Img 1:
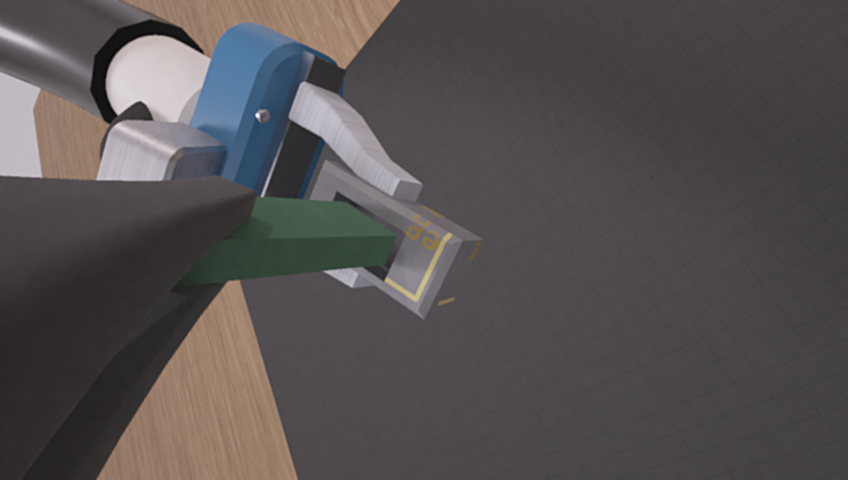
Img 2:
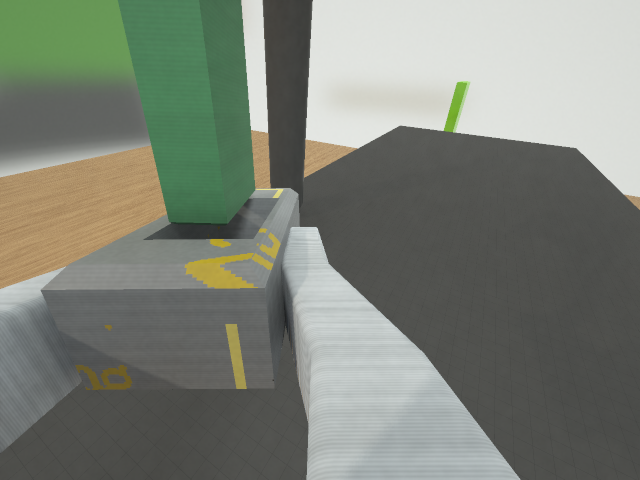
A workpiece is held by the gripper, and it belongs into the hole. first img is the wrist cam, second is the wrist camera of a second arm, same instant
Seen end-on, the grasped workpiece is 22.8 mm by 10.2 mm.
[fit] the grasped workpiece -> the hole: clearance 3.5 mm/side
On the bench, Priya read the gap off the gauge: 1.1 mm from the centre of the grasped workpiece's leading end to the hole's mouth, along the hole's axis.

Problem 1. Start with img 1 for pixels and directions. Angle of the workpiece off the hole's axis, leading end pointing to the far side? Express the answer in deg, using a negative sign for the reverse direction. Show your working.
If it were straight, the workpiece would be seen about 35° from end-on
It's seen about 40° from end-on
Its rear end leans 40 - 35 = 5° to the far side, so its leading end points to the near side
Final answer: -5
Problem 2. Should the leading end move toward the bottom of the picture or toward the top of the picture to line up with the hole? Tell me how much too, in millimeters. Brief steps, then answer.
Leading end at (366, 232), hole at (359, 235)
Gap along the axis ≈ 1.1 mm
Pushed straight in, it lands at (367, 232)
Its miss has a component of 2.7 px toward the top of the picture
Scale that way ≈ 3.14 px/mm
Offset = 2.7 / 3.14 = 0.9 mm
Final answer: 0.9 mm down
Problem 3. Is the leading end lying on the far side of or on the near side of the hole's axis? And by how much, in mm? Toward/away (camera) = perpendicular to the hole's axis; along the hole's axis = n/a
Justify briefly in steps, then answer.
Img 1: leading end at (366, 232), hole at (359, 235)
Img 2: leading end at (220, 206), hole at (228, 213)
Let g be the gap along the axis, d the offset away from img 1's camera, and s the offset downward in img 1
s ≈ -0.8 mm
In img 1 it looks -2.0 mm out along the axis: 0.58 g + 0.81 d = -2.0
In img 2 it looks 1.8 mm out along the axis: 0.97 g - 0.24 d + 0.04 s = 1.8
Solving: g = 1.1 mm, d = -3.2 mm
Final answer: 3.2 mm to the near side
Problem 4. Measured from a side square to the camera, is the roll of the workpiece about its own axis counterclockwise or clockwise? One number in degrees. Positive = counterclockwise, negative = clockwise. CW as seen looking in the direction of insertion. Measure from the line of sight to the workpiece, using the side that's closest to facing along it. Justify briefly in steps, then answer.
Across its leading end, its midline runs from (361, 245) to (371, 219)
Square to the camera, that would run from (366, 246) to (365, 218)
So it's rolled about 29° clockwise
Final answer: -29
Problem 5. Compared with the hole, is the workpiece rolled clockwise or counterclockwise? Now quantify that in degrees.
0°
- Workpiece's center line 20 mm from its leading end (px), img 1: (320, 233)
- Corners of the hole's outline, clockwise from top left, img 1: (336, 190), (406, 233), (384, 282), (317, 237)
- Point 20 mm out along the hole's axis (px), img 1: (318, 236)
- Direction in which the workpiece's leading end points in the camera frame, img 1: [0.54, -0.02, 0.84]
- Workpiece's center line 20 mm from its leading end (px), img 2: (205, 99)
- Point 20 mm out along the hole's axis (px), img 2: (213, 105)
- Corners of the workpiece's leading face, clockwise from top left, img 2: (175, 224), (216, 192), (252, 193), (225, 225)
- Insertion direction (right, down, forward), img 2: [0.01, 0.93, 0.37]
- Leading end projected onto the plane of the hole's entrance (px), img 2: (221, 210)
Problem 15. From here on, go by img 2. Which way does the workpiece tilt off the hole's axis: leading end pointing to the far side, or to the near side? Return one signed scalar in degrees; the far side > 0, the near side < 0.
5
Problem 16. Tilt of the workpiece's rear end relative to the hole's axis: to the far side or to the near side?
Near side
